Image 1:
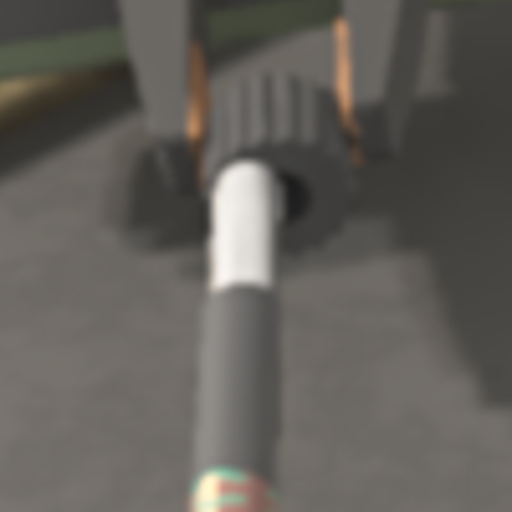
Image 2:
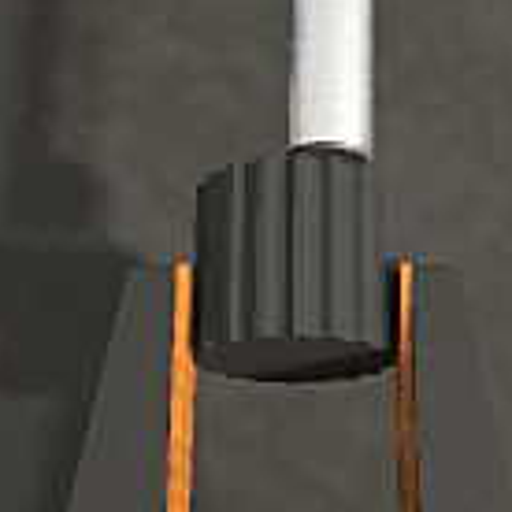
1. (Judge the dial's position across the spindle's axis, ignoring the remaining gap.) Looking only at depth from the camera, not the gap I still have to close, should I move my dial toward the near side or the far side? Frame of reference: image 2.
Toward the near side.
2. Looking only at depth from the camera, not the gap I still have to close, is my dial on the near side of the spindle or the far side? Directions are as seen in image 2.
It's on the far side.
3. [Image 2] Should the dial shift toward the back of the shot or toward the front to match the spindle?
Toward the front
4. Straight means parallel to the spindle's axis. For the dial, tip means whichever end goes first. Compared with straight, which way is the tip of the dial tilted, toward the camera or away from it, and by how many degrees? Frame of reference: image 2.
Away from the camera, 4°
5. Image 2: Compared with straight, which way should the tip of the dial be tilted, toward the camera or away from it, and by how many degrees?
Toward the camera, 4°
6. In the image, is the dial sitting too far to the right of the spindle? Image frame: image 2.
No
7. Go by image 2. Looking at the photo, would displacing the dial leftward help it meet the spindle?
No
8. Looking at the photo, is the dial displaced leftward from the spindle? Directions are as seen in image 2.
Yes
